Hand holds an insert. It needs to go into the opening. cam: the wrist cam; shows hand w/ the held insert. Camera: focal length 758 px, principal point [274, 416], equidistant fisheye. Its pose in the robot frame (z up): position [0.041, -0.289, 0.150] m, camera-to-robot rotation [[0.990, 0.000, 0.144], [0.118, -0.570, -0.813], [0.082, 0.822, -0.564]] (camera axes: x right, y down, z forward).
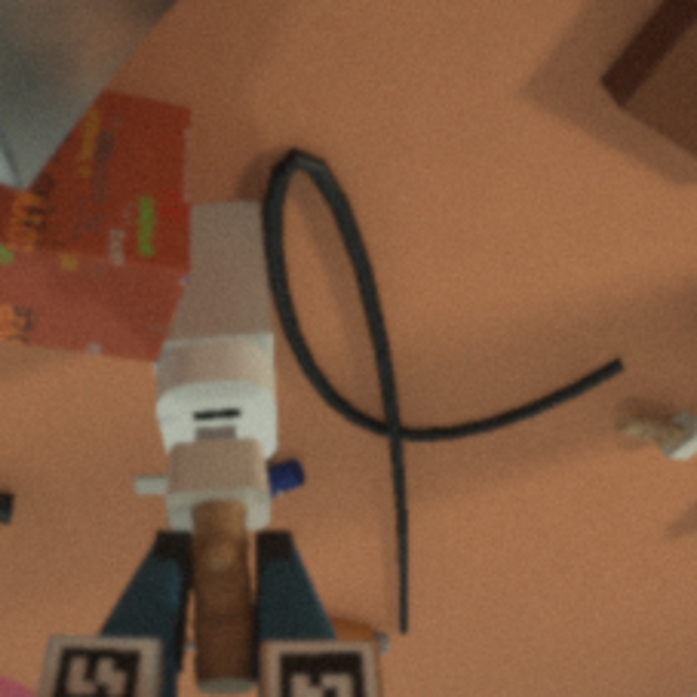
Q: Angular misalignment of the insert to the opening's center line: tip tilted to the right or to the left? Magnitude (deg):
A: right, 1 degree
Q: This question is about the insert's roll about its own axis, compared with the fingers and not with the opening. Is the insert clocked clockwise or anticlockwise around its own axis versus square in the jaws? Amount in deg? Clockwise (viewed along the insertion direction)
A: Can't tell exactly from this view: probably between 22 degrees clockwise and 10 degrees anticlockwise. A closer look or another angle would help.
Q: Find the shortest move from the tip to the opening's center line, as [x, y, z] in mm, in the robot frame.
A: [0.7, -3.6, 0.0]
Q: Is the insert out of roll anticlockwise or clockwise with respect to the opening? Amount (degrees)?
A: Can't tell exactly from this view: probably between 17 degrees clockwise and 15 degrees anticlockwise. A closer look or another angle would help.
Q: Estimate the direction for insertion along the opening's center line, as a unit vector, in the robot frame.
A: [0.00, 0.00, -1.00]
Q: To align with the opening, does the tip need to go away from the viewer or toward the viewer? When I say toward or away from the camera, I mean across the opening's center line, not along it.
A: away
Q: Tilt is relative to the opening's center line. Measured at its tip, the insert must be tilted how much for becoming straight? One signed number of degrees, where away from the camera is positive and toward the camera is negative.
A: -8°
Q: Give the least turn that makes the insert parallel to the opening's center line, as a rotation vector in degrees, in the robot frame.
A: [7, 1, 0]
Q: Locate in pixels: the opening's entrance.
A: [216, 414]
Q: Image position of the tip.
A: [215, 429]
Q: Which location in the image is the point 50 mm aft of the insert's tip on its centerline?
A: [224, 652]
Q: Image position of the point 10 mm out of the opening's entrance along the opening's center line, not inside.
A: [218, 454]
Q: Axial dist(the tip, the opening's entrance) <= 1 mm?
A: no
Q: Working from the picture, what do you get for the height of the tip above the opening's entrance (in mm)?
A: 6 mm
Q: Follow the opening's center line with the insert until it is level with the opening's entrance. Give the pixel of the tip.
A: [214, 405]
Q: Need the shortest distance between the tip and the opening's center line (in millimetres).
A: 4 mm
